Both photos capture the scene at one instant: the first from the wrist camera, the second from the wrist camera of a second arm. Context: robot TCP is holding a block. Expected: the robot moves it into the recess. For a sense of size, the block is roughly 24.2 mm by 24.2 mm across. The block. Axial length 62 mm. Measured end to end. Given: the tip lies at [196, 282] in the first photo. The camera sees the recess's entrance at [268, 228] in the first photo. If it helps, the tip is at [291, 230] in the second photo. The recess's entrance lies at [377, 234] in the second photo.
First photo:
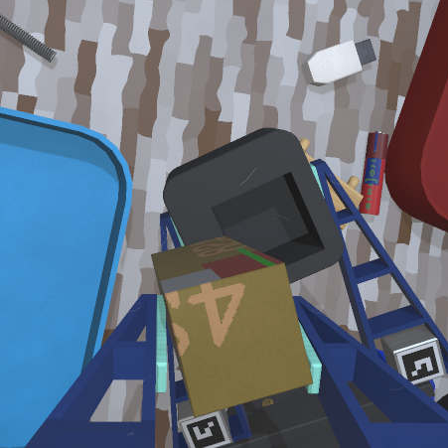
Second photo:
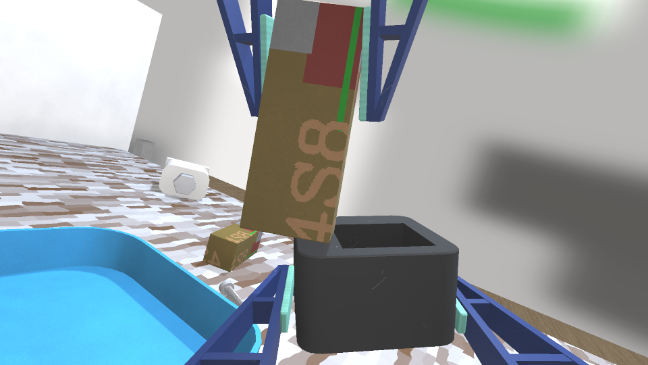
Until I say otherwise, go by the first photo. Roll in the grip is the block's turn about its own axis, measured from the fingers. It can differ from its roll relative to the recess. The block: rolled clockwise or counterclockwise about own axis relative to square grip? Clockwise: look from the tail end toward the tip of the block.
Counterclockwise
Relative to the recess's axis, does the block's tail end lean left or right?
Right
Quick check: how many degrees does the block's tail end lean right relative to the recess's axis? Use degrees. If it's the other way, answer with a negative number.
+9
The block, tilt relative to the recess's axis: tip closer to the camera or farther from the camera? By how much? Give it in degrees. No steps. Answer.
Farther, 7 degrees
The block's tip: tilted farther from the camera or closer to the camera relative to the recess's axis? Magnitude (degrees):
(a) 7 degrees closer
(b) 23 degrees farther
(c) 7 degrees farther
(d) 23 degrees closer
c
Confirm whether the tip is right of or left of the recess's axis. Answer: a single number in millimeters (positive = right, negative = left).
-26.8
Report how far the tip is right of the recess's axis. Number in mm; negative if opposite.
-26.8
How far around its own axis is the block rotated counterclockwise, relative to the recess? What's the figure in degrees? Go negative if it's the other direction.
-12
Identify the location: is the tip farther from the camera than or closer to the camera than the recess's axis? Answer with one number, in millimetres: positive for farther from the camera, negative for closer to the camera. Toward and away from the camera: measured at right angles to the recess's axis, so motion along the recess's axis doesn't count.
+8.8
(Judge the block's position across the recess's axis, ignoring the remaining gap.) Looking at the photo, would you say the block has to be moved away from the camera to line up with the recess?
No
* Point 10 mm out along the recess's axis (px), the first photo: [273, 236]
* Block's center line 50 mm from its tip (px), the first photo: [227, 323]
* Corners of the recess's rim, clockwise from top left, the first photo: [210, 207], [290, 171], [325, 249], [246, 283]
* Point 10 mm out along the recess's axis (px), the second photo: [378, 203]
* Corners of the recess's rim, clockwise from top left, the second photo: [329, 224], [403, 223], [436, 245], [342, 248]
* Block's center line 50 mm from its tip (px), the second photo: [319, 64]
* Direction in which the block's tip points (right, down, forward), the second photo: [-0.17, 0.99, 0.00]
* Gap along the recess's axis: 3.5 mm
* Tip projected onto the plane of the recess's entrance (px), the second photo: [291, 241]
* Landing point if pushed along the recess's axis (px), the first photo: [196, 278]
